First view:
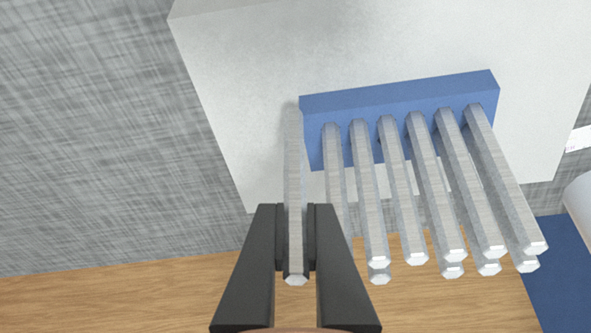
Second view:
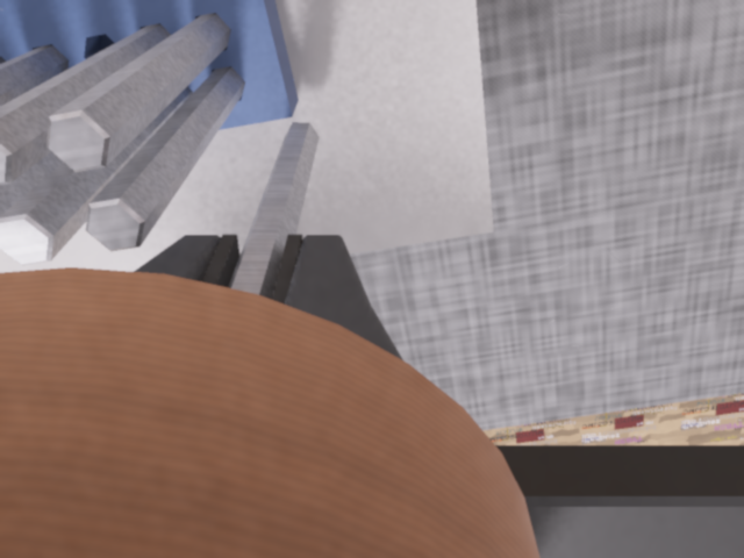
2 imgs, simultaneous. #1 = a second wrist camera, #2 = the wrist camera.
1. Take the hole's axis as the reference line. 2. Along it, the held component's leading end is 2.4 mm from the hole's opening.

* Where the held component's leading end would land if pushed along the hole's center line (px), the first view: (293, 109)

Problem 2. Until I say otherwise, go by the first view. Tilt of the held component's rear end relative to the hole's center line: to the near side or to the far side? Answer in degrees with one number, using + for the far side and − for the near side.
-1
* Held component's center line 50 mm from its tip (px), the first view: (295, 208)
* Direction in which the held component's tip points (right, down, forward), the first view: [-0.01, -0.70, 0.71]
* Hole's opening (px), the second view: (102, 54)
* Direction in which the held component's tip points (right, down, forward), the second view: [0.01, -0.55, 0.84]
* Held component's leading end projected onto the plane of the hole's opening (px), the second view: (303, 132)
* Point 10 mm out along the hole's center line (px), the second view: (83, 64)
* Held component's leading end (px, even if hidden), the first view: (293, 113)
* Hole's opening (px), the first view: (386, 139)

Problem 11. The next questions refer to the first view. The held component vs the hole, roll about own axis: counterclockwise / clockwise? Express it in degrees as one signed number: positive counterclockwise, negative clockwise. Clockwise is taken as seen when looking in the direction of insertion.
-10

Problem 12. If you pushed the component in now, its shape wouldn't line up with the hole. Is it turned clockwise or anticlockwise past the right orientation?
It's turned clockwise past it.

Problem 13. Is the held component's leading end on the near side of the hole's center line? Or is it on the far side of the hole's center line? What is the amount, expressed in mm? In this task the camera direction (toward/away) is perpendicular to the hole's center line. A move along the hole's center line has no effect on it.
Near side, 23.1 mm
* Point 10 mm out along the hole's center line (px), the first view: (389, 155)
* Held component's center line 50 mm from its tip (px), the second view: (265, 254)
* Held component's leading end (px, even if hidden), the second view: (302, 136)
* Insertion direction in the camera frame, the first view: [0.00, -0.72, 0.69]

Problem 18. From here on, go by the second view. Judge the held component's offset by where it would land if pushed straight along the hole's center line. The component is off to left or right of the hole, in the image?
Right
